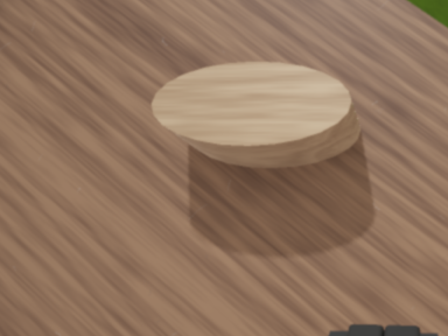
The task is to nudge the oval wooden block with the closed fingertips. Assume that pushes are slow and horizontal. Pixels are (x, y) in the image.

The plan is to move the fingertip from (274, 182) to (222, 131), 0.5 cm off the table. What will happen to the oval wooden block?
It slides, and turns clockwise by about 30° (seen from above).
